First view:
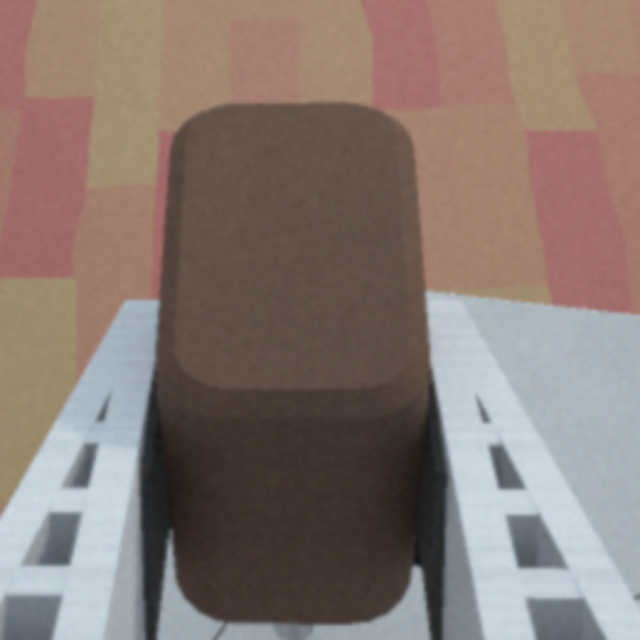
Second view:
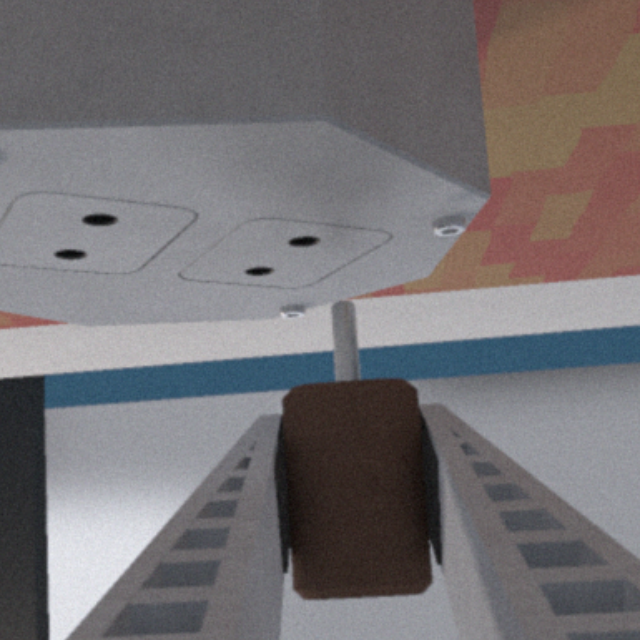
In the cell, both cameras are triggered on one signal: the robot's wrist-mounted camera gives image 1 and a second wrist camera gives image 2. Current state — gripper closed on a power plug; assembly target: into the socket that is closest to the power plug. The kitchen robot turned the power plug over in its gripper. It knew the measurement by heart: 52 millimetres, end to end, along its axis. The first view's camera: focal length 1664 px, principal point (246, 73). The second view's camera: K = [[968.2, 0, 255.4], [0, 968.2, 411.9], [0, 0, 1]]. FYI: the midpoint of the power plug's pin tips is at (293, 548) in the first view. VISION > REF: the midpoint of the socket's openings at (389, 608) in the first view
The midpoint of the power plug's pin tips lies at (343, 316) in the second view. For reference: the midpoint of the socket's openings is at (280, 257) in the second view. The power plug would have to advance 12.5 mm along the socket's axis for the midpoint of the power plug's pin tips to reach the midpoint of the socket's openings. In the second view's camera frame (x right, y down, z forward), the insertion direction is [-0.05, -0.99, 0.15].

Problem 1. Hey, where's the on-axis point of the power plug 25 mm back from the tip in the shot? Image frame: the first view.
(292, 413)

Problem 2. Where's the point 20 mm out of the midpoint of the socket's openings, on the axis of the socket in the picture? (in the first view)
(396, 511)

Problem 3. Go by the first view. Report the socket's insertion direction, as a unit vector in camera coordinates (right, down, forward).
[0.02, 0.74, 0.67]

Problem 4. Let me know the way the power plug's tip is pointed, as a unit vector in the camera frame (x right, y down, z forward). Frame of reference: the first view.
[0.02, 0.74, 0.67]

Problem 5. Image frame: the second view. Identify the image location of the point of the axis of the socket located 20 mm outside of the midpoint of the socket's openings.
(286, 358)

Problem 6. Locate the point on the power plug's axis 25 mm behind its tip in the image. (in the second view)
(352, 446)

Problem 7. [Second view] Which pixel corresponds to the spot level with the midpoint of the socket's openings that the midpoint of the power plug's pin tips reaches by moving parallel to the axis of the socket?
(338, 252)

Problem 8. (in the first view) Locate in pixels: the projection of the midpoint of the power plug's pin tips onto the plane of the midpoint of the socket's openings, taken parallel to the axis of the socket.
(293, 607)

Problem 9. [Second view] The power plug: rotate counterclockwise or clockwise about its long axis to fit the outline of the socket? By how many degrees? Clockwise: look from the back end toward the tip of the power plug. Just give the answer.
30.9 degrees clockwise

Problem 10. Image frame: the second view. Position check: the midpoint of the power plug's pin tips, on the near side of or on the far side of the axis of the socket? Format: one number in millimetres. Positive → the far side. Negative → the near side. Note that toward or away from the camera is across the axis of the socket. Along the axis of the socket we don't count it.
-0.1
